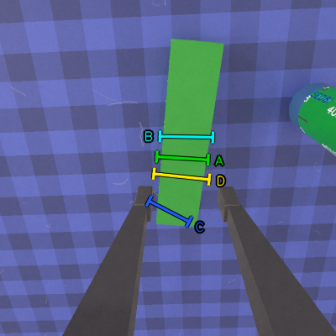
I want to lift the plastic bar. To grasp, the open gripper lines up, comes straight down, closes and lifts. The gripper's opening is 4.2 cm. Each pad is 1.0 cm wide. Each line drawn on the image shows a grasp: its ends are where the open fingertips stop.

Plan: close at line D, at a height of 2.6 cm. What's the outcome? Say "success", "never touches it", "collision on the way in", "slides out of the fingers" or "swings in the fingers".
never touches it
